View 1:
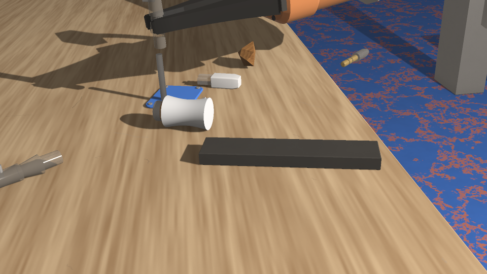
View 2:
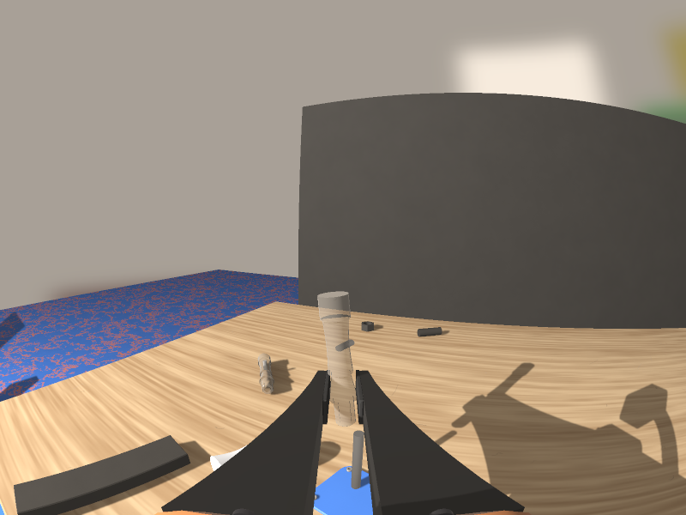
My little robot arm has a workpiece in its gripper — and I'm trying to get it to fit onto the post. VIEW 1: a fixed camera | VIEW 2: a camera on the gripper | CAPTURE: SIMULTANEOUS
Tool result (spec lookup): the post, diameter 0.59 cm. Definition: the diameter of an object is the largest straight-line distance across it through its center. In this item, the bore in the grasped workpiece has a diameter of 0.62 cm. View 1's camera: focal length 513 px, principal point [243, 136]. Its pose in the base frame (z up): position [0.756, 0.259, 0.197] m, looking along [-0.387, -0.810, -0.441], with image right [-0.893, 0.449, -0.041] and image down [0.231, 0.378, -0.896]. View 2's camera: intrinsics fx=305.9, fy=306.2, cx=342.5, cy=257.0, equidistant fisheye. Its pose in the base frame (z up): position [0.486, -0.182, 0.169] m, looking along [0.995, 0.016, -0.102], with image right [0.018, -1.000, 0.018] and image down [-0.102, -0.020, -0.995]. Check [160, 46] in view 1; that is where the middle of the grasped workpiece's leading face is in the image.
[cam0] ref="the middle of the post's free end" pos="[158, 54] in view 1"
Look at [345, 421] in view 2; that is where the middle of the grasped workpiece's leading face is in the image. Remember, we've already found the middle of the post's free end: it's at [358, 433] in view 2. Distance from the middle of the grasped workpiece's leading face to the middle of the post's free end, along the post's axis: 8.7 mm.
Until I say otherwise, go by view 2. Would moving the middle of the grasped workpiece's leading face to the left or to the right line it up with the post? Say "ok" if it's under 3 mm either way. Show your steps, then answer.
Lower end at [345, 421], post at [358, 433]
Gap along the axis ≈ 8.7 mm
Pushed straight on, it lands at [345, 433]
Its miss has a component of 13.3 px to the left
Scale that way ≈ 1.83 px/mm
Offset = 13.3 / 1.83 = 7.3 mm
Answer: Right
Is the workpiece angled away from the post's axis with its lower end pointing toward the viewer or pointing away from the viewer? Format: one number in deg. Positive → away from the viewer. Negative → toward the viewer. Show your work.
If it were straight, the workpiece would be seen about 53° from end-on
It's seen about 56° from end-on
Its rear end leans 56 - 53 = 3° away from the viewer, so its lower end points toward the viewer
Answer: -3
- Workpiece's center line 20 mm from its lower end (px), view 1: [157, 25]
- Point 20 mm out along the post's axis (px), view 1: [156, 32]
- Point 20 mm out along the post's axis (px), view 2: [360, 404]
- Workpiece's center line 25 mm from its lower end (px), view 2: [341, 381]
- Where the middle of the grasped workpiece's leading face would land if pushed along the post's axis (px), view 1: [161, 56]
